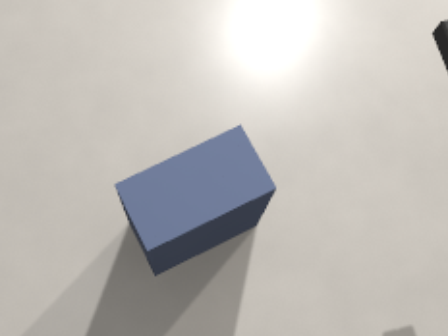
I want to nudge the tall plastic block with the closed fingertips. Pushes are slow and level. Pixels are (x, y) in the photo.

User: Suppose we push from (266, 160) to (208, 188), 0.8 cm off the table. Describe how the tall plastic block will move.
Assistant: It slides, and turns counterclockwise by about 10° (seen from above).
